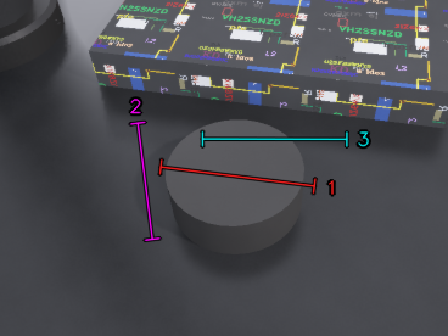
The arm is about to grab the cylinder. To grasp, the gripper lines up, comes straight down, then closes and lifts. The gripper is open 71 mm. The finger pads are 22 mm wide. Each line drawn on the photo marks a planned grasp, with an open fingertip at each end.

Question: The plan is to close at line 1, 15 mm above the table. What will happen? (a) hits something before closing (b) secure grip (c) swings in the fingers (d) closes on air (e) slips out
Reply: b
